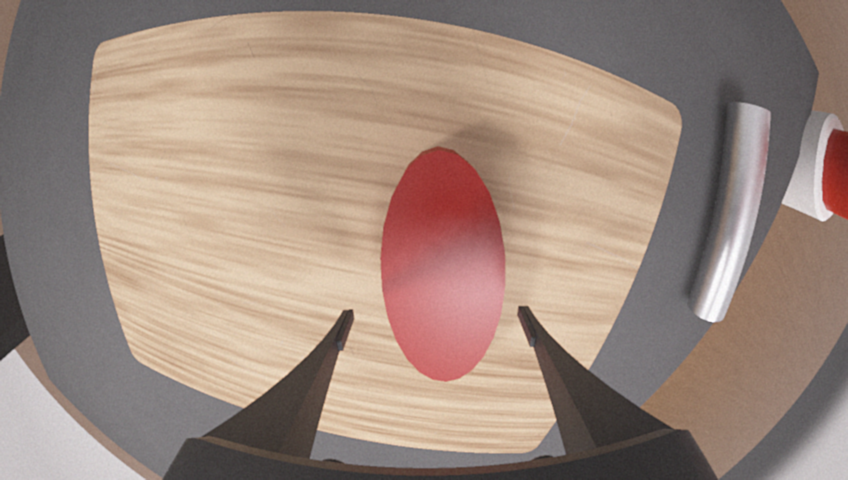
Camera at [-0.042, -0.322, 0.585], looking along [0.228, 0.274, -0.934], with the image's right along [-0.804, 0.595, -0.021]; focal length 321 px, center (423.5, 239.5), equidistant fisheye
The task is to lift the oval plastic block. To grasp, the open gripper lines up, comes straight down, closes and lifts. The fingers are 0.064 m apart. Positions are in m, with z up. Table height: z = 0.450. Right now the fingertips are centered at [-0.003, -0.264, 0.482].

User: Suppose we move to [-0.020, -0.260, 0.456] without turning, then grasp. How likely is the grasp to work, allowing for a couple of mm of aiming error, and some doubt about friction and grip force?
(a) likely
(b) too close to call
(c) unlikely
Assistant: c

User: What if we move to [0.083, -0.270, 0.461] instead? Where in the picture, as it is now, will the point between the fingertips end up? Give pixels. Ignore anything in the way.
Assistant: [300, 356]

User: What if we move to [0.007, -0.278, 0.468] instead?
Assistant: [396, 283]

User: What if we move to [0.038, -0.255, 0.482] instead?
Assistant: [372, 370]
